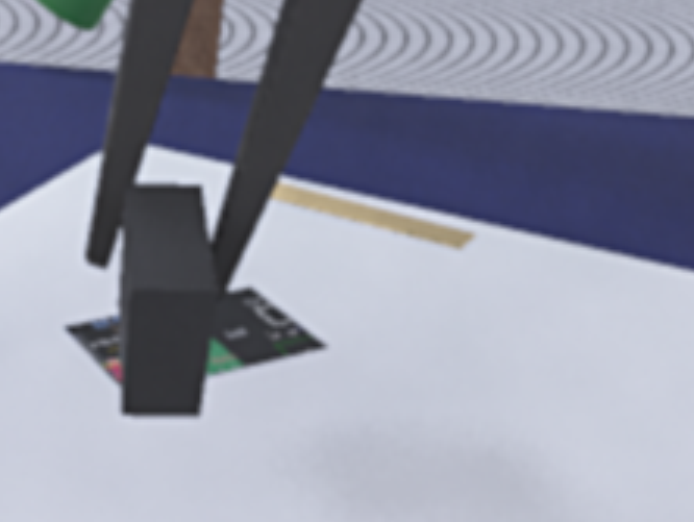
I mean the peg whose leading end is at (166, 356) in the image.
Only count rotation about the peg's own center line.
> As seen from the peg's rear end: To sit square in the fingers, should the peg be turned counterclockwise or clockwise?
counterclockwise

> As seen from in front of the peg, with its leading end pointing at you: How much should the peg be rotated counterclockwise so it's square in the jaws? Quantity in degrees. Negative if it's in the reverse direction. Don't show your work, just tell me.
-15
